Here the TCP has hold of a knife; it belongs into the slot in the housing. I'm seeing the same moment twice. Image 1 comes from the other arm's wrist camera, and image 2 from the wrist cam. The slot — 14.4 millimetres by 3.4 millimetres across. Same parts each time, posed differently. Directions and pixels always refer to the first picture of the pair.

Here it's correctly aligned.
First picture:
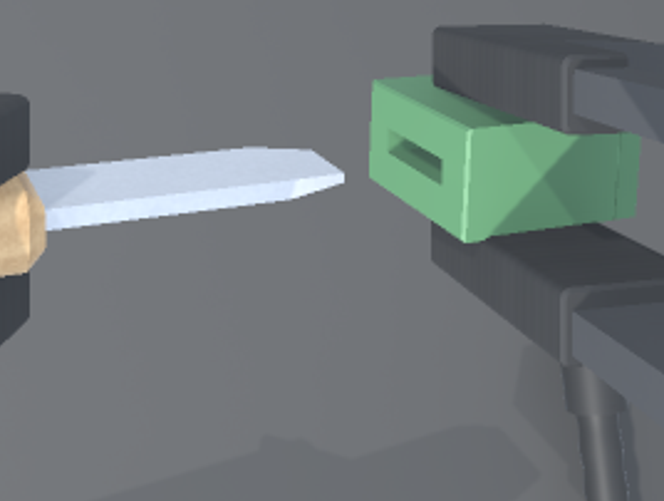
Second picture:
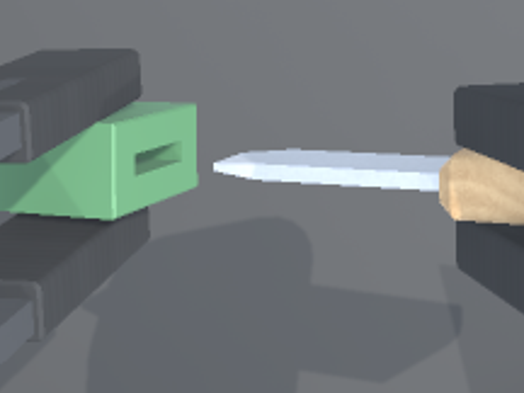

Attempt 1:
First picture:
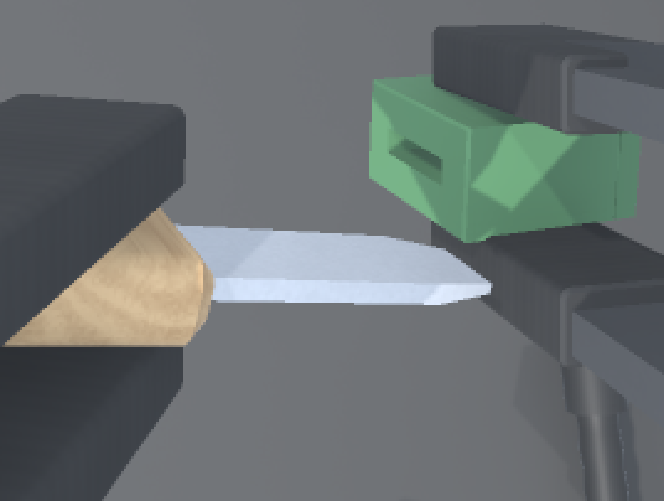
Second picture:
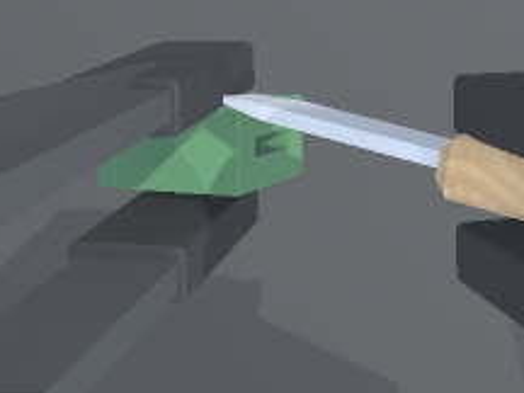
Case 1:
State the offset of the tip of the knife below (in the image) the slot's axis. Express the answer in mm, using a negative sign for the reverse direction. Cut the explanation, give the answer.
14.6
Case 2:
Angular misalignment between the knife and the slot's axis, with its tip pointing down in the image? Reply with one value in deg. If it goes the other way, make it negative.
9
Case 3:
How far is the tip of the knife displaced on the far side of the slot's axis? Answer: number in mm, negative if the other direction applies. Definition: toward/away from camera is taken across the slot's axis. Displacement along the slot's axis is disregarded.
-11.4
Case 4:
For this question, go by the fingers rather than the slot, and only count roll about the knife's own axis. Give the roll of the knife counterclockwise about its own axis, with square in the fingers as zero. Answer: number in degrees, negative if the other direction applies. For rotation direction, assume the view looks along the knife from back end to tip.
-4
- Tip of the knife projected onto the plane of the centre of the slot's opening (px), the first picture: (478, 268)
